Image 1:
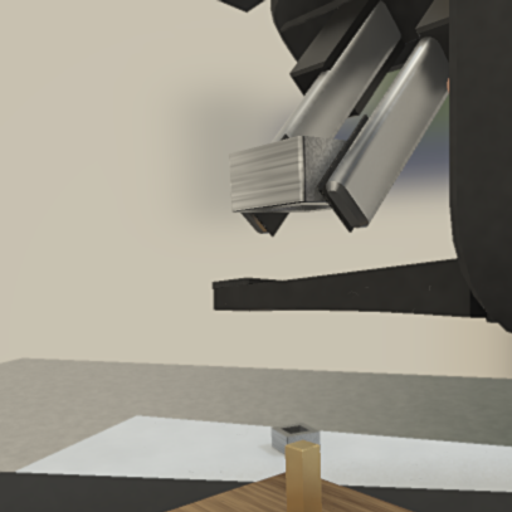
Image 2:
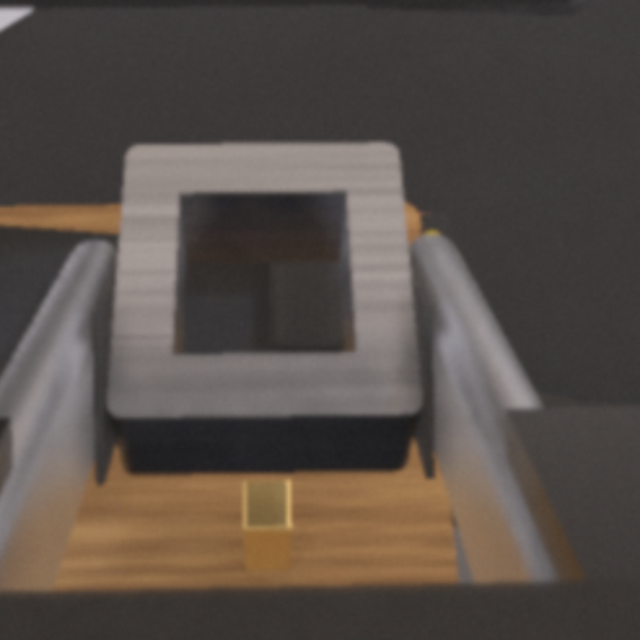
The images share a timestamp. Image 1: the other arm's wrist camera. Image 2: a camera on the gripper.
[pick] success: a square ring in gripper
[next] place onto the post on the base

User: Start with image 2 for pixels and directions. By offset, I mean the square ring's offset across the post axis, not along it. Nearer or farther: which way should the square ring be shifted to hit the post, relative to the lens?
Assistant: Farther
